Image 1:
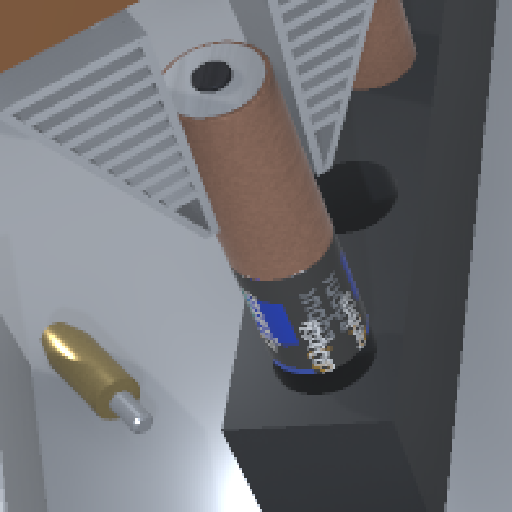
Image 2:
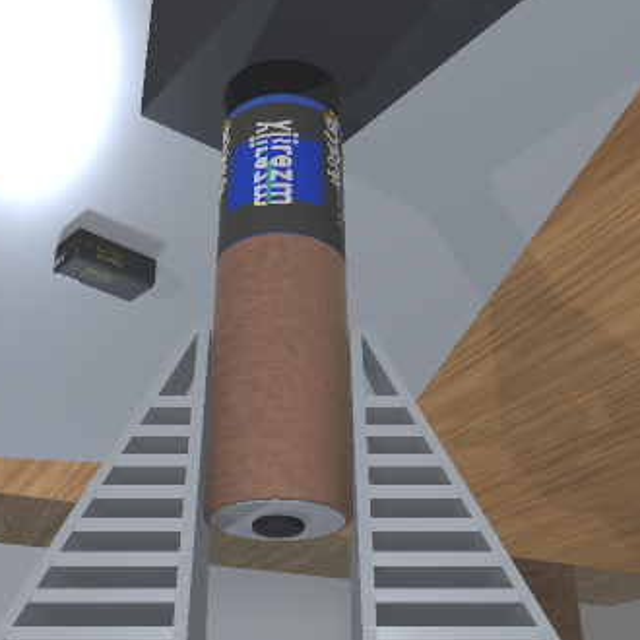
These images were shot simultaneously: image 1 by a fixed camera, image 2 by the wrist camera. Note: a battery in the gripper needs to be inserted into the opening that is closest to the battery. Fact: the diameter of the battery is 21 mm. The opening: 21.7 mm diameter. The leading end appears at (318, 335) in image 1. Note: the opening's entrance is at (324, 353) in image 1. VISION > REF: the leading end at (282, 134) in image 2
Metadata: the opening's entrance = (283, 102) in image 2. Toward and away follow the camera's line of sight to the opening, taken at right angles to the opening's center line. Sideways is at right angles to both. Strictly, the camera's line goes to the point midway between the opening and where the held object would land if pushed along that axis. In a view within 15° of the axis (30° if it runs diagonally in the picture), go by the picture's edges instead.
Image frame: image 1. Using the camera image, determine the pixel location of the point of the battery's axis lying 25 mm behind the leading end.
(284, 252)
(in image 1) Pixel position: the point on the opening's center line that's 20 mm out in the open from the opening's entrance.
(299, 290)
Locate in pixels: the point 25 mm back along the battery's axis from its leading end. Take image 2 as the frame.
(281, 252)
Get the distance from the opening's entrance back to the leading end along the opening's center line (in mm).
6.6 mm
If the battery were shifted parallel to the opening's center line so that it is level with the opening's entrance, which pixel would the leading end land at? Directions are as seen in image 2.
(283, 105)
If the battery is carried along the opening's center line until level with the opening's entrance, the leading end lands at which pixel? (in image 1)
(326, 355)
